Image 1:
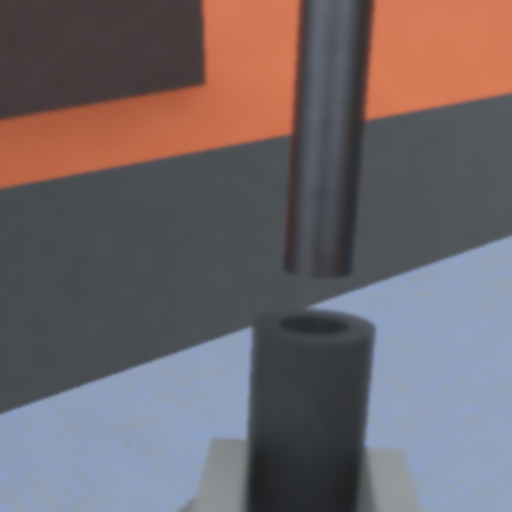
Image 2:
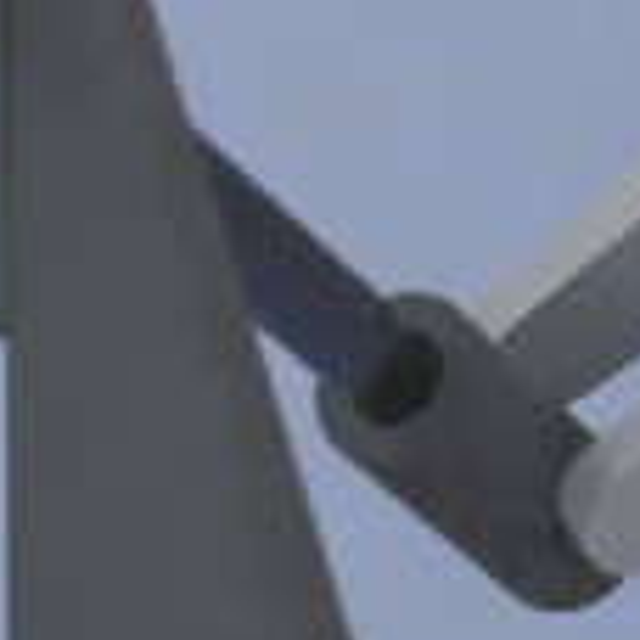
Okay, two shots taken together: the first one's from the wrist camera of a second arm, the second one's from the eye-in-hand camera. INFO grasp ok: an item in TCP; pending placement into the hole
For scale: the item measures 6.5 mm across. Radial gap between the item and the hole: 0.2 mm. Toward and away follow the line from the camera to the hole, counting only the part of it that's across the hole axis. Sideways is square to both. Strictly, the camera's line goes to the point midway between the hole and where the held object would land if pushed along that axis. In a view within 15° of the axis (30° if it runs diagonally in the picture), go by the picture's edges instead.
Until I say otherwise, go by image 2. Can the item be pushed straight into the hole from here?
Yes. It's lined up and straight, so push it straight in.
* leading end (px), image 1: (318, 269)
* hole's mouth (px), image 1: (314, 324)
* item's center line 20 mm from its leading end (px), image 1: (334, 37)
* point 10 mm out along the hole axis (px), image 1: (321, 217)
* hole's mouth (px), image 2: (394, 376)
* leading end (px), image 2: (351, 338)
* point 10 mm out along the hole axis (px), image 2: (311, 302)
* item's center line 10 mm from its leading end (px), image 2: (265, 262)
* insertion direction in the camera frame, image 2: [0.60, 0.57, 0.56]
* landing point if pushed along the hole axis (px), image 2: (394, 376)
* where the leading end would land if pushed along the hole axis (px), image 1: (314, 324)
